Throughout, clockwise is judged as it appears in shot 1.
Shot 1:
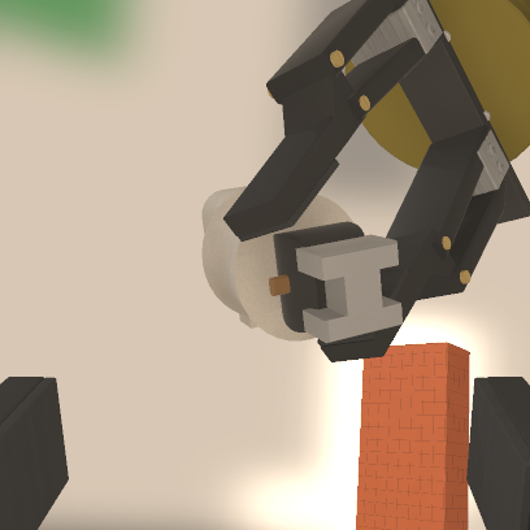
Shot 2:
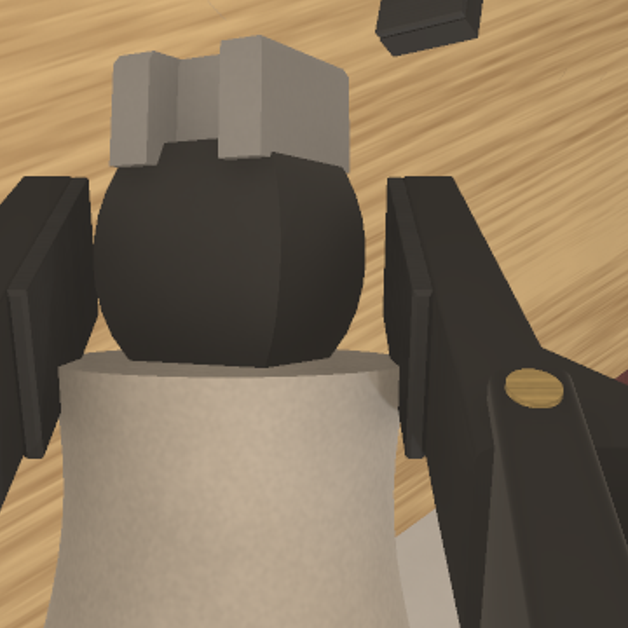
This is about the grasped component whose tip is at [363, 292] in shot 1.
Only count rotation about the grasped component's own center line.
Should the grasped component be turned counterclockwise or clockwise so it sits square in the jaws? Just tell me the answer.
Counterclockwise
